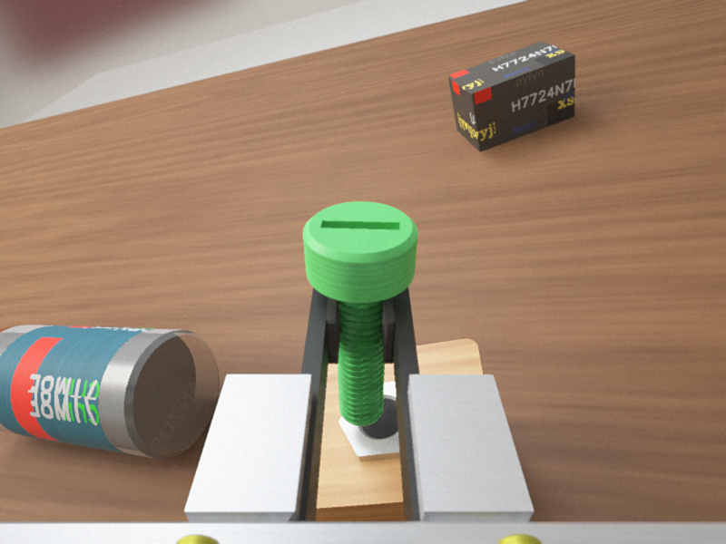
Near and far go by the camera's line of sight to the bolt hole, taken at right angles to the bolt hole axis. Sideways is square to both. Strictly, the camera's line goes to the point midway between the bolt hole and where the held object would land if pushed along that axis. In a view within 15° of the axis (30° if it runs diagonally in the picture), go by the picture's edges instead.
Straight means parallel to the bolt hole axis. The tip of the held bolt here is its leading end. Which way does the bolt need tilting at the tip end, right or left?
Right

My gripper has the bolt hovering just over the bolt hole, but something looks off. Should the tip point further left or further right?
Further right.

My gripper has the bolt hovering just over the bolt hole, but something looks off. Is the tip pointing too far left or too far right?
Too far left.

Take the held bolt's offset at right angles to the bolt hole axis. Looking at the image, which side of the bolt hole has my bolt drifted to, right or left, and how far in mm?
Left, 4.0 mm

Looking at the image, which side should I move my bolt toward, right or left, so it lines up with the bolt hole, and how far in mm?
Right, 4.0 mm

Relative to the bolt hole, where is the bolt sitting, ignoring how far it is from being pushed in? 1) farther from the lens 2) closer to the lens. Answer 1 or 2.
1

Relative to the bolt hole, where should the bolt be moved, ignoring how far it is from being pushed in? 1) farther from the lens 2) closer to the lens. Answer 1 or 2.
2
